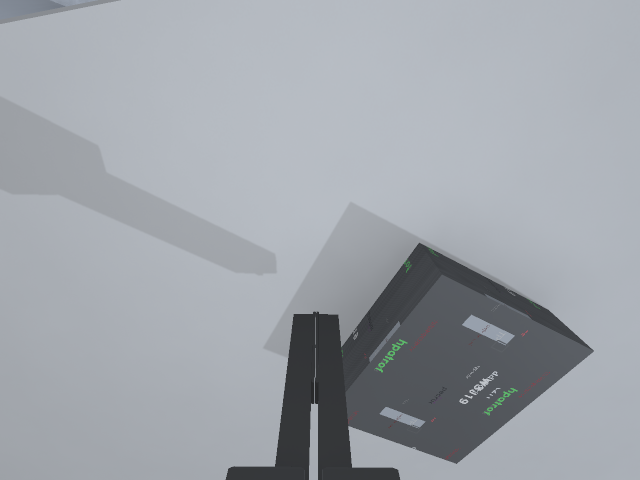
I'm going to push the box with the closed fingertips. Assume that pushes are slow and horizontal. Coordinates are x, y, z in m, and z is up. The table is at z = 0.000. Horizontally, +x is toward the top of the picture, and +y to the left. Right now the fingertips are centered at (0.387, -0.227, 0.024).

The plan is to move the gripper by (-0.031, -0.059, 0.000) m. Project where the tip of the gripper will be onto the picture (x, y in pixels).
(430, 369)

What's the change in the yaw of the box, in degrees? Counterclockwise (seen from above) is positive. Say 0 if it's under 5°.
0

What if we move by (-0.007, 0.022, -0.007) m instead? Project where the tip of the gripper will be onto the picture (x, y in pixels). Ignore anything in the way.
(272, 322)

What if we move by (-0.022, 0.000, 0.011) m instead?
(315, 373)

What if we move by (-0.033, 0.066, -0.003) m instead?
(191, 367)

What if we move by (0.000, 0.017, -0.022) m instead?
(284, 294)

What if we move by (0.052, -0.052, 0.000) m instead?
(444, 219)

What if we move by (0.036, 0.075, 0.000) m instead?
(137, 253)
